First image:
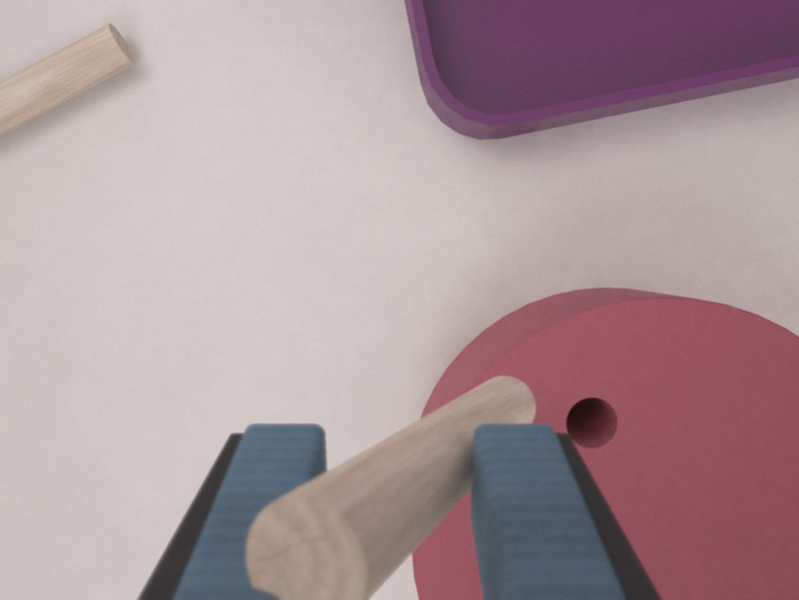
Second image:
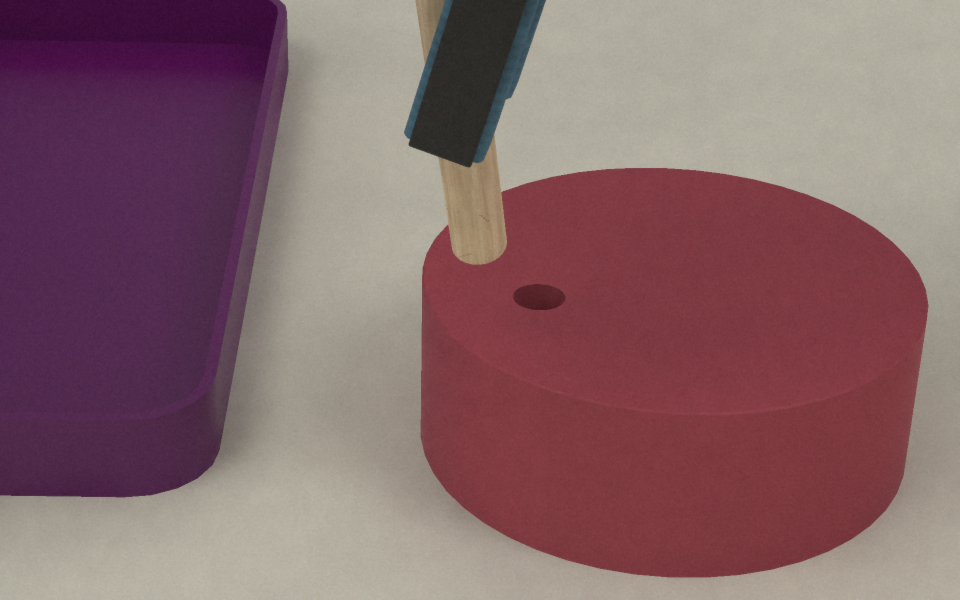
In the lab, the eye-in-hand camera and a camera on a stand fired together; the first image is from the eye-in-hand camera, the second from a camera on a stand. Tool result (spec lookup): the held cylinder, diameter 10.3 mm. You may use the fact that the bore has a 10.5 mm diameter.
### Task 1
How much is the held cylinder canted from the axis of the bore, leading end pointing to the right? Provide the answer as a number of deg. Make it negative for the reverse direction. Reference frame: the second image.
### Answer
5.5

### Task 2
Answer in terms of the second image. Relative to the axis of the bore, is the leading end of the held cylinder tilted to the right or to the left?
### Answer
right

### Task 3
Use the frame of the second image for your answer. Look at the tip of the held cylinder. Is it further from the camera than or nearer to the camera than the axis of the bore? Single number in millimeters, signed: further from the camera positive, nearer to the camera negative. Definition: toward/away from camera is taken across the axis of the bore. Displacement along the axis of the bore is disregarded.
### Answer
-19.5

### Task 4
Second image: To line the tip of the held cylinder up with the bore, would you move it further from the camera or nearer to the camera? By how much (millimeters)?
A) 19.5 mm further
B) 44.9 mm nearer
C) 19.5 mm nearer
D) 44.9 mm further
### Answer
A

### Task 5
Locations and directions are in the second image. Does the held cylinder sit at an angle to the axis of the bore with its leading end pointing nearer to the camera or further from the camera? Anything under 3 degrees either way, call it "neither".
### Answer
further

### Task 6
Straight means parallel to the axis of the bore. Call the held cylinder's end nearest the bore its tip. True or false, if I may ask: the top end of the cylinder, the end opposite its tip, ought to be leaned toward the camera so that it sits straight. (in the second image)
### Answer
False
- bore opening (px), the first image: (591,422)
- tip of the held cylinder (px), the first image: (505,406)
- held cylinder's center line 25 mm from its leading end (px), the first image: (464,438)
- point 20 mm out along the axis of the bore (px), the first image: (625,452)
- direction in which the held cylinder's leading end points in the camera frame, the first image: [0.37, -0.03, 0.93]
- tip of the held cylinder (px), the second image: (479,243)
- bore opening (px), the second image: (539,296)
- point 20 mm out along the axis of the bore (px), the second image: (542,207)
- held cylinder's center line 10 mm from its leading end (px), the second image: (474,207)
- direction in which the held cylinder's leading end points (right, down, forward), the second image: [0.09, 0.63, 0.77]
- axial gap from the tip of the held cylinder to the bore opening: 22.0 mm
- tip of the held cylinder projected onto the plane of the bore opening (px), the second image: (476,345)
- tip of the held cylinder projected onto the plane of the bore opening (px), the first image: (488,381)

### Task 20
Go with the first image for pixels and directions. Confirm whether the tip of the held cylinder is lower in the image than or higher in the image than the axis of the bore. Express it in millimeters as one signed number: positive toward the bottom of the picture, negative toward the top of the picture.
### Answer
-8.5

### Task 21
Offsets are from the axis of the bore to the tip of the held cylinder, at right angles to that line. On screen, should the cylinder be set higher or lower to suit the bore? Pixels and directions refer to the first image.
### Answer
lower

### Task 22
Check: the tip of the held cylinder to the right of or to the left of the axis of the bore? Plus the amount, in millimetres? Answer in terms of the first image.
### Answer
21.2 mm left

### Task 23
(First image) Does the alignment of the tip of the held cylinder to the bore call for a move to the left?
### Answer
no
